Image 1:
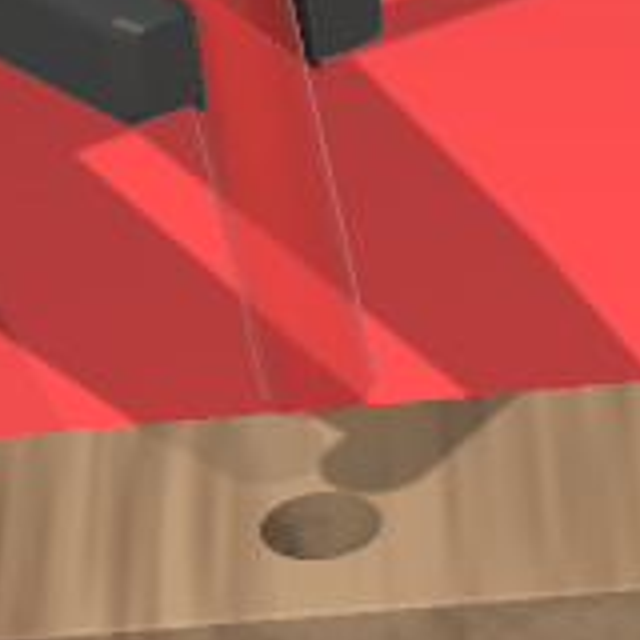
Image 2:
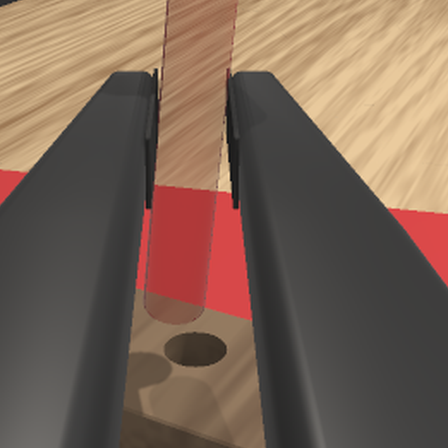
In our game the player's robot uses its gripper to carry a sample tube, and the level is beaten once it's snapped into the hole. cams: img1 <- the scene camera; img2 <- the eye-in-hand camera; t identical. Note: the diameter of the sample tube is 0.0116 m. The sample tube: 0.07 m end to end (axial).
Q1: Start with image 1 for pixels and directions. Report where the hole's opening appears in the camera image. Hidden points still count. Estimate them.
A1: (321, 525)

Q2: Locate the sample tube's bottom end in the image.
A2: (321, 391)

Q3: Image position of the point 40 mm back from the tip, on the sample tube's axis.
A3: (237, 33)

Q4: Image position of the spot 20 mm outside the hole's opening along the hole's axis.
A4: (301, 356)

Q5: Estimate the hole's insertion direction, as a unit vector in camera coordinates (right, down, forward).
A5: [0.11, 0.79, 0.60]

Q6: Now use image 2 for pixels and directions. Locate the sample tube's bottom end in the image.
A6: (173, 308)

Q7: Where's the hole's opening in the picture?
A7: (195, 349)

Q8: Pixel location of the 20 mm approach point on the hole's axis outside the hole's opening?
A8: (195, 258)

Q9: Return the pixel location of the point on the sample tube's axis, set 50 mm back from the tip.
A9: (196, 58)

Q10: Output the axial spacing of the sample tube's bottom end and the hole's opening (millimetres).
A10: 12.0 mm

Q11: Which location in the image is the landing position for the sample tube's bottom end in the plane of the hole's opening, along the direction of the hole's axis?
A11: (174, 363)

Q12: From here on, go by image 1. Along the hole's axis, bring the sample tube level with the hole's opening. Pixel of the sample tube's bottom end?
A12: (332, 491)

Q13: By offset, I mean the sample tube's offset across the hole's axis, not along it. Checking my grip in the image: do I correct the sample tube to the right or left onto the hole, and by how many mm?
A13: Left, 1.5 mm

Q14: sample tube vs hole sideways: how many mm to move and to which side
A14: 1.5 mm, left

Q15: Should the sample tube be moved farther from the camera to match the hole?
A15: No

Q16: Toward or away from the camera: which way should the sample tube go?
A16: Toward the camera

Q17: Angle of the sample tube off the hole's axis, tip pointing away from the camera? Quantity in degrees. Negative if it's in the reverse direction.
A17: -1
